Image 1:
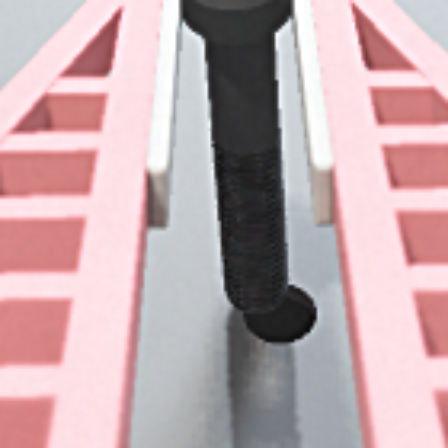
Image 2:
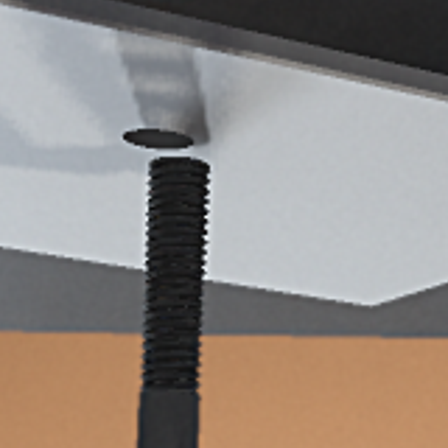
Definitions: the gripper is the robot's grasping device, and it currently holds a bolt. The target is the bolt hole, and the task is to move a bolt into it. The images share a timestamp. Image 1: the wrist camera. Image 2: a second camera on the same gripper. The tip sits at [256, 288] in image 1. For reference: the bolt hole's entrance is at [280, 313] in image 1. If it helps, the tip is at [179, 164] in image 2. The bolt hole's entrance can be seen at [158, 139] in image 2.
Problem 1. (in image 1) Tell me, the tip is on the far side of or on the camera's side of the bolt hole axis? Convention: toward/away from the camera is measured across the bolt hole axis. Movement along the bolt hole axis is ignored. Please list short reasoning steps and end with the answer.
Image 1: tip at [256, 288], bolt hole at [280, 313]
Image 2: tip at [179, 164], bolt hole at [158, 139]
Let g be the gap along the axis, d the offset away from image 1's camera, and s the offset to the right in image 1
s ≈ -2.1 mm
In image 1 it looks 2.2 mm out along the axis: 0.6 g + 0.8 d + 0.01 s = 2.2
In image 2 it looks 2.1 mm out along the axis: 0.96 g + 0.27 d + 0.02 s = 2.1
Solving: g = 1.8 mm, d = 1.4 mm
Final answer: Far side
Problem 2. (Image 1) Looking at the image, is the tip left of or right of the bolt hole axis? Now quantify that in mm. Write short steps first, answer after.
Tip at [256, 288], bolt hole at [280, 313]
Gap along the axis ≈ 1.8 mm
Pushed straight in, it lands at [257, 301]
Its miss has a component of 22.7 px left
Scale that way ≈ 10.97 px/mm
Offset = 22.7 / 10.97 = 2.1 mm
Final answer: Left, 2.1 mm
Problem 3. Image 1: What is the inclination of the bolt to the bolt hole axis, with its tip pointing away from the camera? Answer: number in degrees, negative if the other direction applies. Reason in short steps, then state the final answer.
Tip at [256, 288]
30 mm back along its center line: [241, 60]
If it were straight, that would be at [251, 60]
The difference has a component of 0.2 px away from the camera
At about 8.97 px/mm, that's 0.2 / 8.97 = 0.0 mm
Its rear end leans asin(0.0 / 30) = 0° that way
Final answer: 0
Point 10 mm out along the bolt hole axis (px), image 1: [279, 243]
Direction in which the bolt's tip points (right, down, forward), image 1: [0.05, 0.78, 0.62]
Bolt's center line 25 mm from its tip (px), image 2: [168, 429]
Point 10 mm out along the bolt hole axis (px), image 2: [150, 245]
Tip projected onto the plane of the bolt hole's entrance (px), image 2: [181, 145]
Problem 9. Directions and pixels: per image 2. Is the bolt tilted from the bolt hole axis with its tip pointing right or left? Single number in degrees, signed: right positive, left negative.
-2
